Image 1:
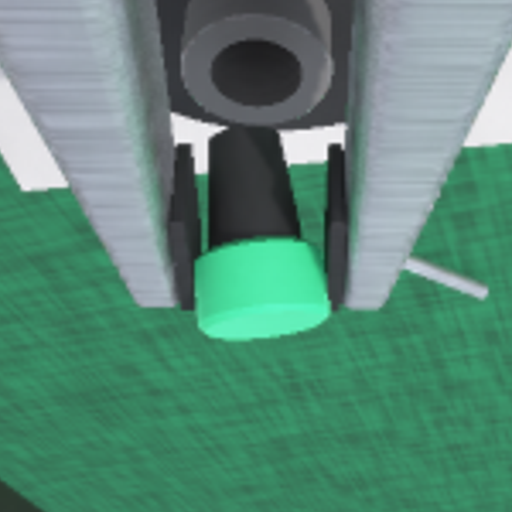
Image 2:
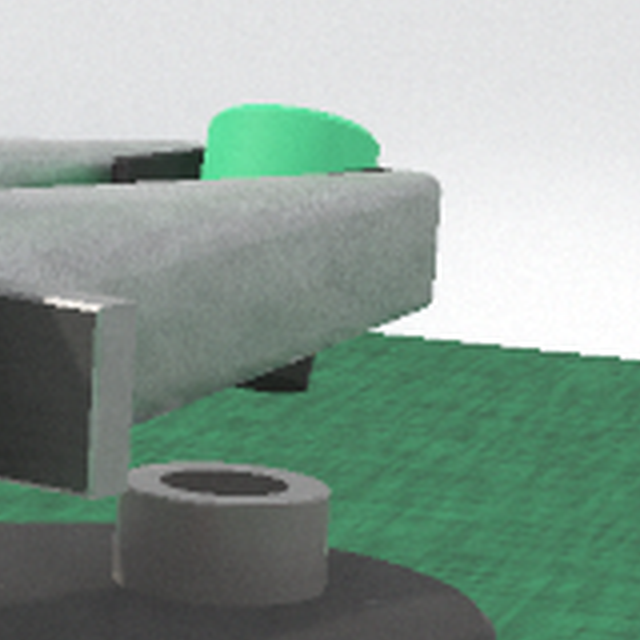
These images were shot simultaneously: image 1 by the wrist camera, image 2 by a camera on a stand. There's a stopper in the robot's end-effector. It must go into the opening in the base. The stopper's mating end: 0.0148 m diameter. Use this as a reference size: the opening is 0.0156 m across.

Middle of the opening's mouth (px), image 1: [256, 74]
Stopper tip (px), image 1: [244, 140]
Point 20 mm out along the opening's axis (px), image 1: [253, 163]
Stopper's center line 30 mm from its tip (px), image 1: [264, 317]
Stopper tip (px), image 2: [257, 381]
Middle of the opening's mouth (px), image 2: [224, 482]
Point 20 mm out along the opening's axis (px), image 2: [234, 317]
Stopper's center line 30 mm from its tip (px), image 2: [294, 138]
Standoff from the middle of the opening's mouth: 12 mm
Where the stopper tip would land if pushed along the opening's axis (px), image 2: [251, 481]
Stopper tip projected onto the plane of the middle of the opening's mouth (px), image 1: [246, 87]
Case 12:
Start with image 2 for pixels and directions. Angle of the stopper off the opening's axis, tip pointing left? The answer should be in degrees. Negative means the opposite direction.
5
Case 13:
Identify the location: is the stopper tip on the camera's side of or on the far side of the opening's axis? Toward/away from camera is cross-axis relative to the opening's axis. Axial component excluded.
Far side
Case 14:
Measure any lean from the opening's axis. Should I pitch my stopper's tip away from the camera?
Yes.
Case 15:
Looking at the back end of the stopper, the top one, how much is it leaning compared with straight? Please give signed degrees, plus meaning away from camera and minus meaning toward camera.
+21°
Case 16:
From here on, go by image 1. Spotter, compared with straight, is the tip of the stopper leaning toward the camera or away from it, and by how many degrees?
Toward the camera, 20°
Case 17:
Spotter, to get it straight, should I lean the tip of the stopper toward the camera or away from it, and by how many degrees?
Away from the camera, 20°
